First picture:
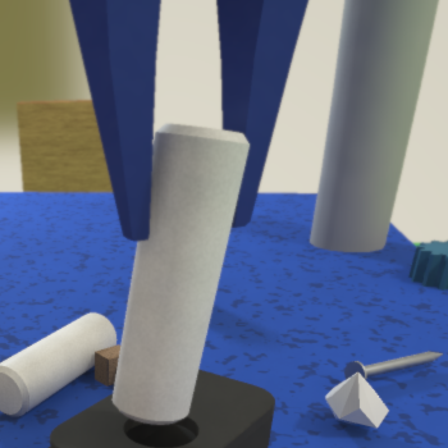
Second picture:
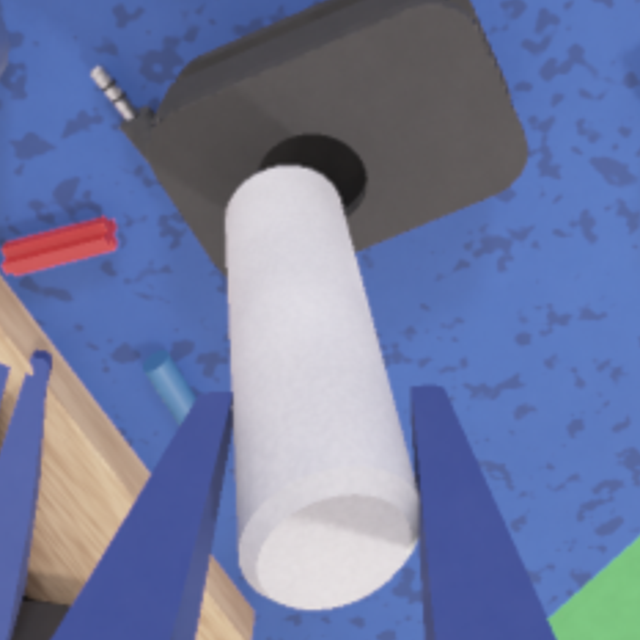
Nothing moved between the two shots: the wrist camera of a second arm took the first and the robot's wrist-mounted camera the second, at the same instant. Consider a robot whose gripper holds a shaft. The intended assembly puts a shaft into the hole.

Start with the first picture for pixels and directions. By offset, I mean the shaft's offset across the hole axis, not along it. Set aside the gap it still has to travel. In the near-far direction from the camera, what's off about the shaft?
It's too near the camera.
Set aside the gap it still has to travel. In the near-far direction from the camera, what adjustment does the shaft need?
Move it farther from the camera.
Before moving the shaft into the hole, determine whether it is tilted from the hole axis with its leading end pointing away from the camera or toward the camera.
Toward
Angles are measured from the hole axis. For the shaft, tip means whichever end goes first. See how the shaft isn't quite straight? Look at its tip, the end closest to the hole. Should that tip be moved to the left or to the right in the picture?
Right
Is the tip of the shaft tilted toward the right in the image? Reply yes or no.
no
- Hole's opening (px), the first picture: x=160, y=428
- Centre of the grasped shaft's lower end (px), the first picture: x=149, y=410
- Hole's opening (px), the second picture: x=312, y=182
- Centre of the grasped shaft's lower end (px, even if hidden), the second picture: x=283, y=211
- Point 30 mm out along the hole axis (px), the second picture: x=302, y=278
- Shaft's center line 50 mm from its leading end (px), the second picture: x=313, y=408
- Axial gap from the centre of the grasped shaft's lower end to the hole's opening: 7.9 mm
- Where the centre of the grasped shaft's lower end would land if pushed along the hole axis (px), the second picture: x=287, y=188
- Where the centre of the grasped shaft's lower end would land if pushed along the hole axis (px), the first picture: x=148, y=434
